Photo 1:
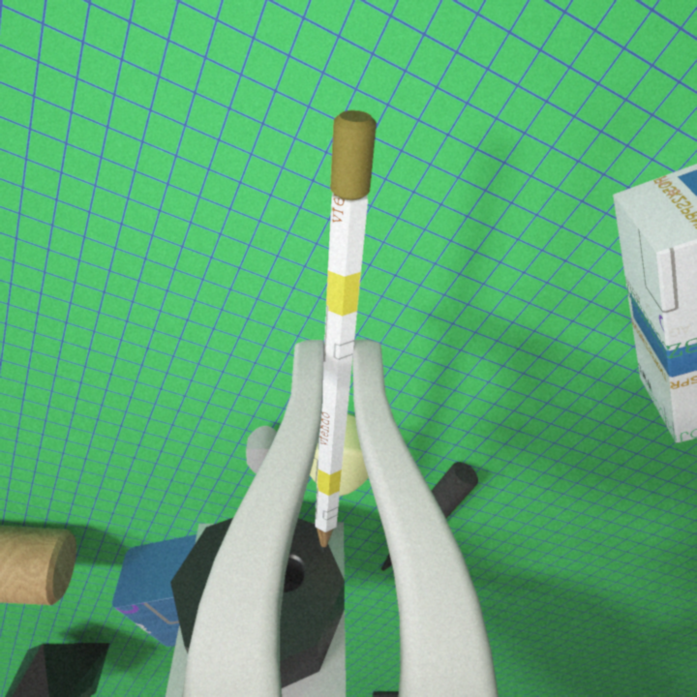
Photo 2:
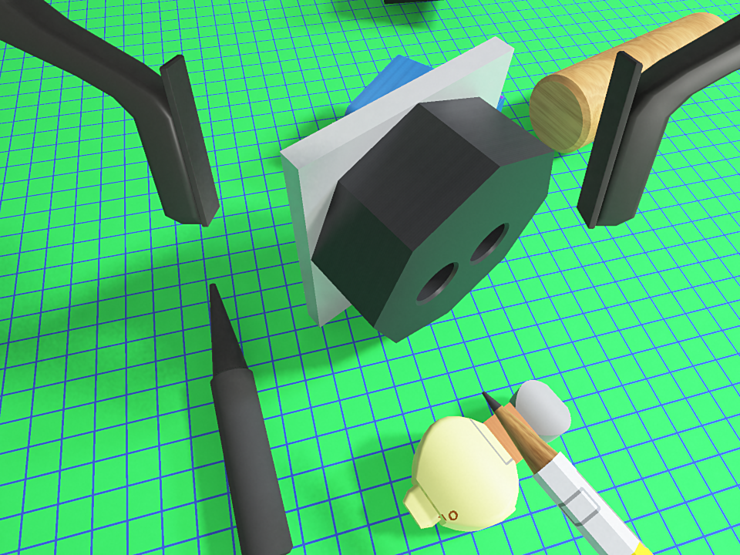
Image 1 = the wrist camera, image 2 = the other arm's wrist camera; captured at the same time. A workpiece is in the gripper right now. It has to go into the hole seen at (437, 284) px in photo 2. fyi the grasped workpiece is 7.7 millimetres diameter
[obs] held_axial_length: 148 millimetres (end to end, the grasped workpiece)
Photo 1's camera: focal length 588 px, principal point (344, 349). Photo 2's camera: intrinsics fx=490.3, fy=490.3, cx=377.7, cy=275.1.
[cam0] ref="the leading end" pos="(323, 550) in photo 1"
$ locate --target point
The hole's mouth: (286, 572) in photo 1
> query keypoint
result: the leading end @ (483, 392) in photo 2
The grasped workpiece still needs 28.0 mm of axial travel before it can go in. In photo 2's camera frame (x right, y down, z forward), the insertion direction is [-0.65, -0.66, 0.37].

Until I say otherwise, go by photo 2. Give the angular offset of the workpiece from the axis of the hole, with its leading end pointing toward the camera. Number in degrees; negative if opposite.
-1

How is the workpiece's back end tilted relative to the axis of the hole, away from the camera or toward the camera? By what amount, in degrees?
toward, 1 deg

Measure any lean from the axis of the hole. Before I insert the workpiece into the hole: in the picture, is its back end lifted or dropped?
Dropped

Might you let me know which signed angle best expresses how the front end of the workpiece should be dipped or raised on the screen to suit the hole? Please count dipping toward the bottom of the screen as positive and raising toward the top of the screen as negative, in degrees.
+3°

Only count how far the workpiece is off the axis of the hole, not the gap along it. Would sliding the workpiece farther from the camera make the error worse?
No
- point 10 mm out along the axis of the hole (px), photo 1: (284, 559)
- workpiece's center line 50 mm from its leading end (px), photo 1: (330, 460)
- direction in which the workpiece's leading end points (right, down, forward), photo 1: [-0.06, 0.74, 0.67]
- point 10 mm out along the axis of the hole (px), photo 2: (464, 310)
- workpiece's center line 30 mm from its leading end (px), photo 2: (590, 514)
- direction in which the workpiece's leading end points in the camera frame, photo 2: [-0.60, -0.69, 0.40]
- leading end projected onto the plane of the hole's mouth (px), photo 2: (397, 303)
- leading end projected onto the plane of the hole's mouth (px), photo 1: (325, 589)
